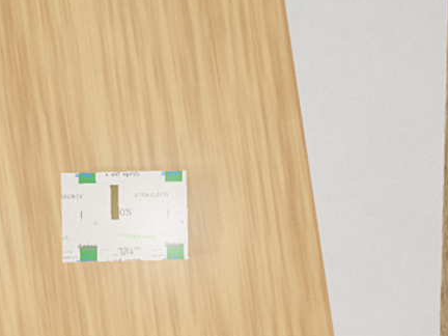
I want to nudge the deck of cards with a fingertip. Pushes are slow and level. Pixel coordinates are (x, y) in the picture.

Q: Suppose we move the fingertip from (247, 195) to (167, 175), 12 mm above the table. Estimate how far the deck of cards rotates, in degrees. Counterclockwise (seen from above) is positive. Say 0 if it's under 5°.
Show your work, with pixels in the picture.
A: In the picture, it goes mostly left.
The center of mass is at (126, 216).
The push's line passes above the center of mass.
Pushing left, above the center of mass, turns it counterclockwise.
Answer: 14
